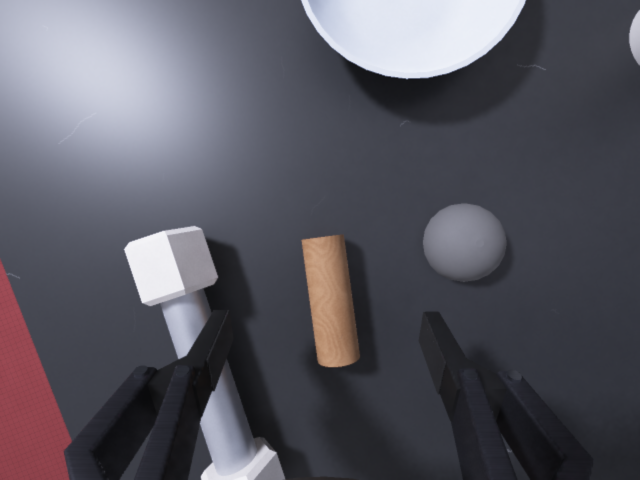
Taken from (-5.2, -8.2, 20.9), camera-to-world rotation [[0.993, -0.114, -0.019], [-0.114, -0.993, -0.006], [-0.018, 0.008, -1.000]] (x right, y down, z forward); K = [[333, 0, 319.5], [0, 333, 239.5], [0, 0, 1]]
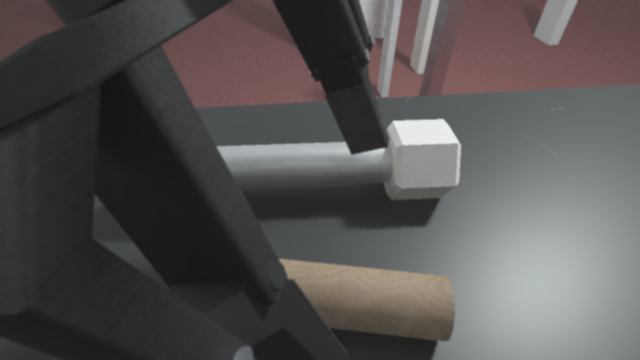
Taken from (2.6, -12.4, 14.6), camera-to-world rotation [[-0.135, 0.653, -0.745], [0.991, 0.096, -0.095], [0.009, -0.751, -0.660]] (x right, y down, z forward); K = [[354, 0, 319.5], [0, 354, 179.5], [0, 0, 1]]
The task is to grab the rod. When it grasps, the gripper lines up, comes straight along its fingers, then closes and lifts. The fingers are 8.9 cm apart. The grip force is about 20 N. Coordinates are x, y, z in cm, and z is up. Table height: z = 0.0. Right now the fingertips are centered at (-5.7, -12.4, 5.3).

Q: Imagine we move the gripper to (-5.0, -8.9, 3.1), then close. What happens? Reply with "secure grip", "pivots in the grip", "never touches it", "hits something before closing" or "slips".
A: never touches it

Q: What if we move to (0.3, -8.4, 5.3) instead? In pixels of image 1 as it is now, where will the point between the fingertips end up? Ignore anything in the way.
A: (444, 227)

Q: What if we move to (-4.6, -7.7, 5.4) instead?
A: (336, 225)

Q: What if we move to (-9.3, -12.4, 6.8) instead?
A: (242, 344)

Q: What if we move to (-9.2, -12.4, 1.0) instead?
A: (266, 313)

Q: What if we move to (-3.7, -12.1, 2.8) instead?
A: (360, 304)

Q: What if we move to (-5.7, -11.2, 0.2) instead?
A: (323, 284)
